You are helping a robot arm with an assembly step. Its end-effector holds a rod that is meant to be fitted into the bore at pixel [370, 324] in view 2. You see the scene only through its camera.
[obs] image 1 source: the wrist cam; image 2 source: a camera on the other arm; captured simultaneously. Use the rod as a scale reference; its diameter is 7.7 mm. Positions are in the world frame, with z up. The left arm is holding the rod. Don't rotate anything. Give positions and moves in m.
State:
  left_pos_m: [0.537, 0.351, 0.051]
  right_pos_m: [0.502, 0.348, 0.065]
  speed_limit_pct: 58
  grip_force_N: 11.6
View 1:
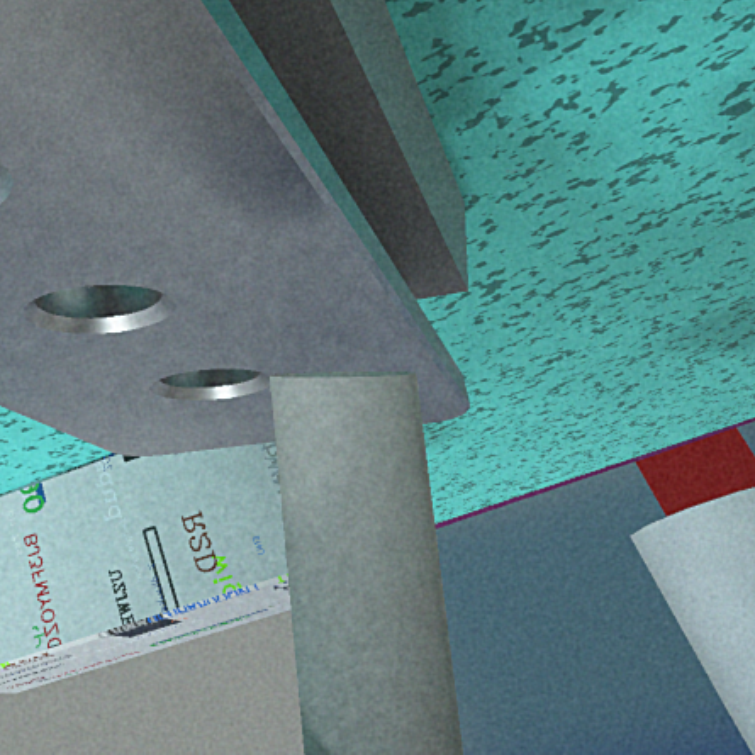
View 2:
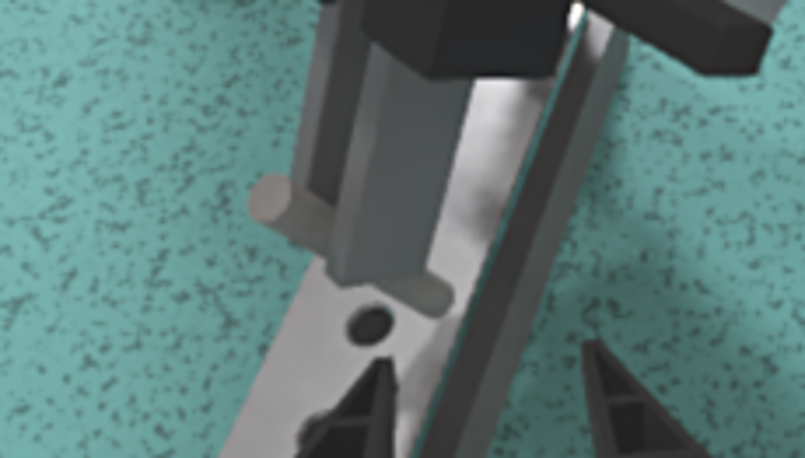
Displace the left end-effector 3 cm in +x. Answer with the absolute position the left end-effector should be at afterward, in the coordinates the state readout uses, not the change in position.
[0.567, 0.351, 0.051]
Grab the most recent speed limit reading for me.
58%
